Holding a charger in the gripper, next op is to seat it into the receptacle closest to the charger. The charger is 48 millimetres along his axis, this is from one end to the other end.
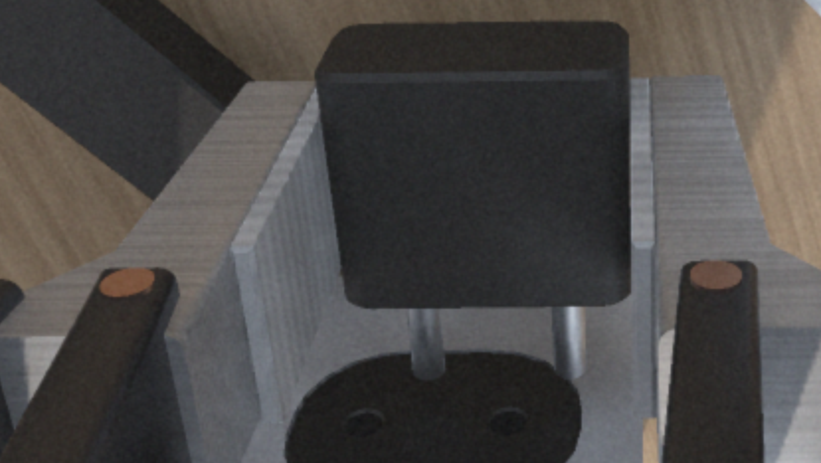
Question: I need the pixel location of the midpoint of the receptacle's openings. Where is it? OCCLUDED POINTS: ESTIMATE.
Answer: x=435, y=421
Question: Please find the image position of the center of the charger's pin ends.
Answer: x=500, y=372
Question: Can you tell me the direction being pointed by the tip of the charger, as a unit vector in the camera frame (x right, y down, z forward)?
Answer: [0.01, 0.89, 0.45]
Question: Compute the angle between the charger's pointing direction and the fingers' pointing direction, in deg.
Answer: 89°
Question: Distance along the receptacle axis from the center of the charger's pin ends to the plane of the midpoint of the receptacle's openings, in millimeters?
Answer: 3.2 mm
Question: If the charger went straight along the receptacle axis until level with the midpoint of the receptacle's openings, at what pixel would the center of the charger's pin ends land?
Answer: x=501, y=391
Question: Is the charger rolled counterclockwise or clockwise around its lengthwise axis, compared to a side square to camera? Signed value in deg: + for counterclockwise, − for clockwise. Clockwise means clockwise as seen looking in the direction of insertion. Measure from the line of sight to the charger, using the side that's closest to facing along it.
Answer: -8
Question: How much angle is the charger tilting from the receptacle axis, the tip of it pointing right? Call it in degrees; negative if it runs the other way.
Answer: 0
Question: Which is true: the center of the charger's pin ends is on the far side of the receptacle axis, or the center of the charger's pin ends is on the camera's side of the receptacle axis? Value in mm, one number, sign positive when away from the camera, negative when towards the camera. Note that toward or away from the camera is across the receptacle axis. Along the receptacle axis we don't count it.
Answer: 4.7
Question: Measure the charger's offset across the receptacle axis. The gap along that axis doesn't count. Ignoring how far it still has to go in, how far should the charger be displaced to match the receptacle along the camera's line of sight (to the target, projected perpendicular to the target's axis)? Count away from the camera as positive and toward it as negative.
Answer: -4.7 mm
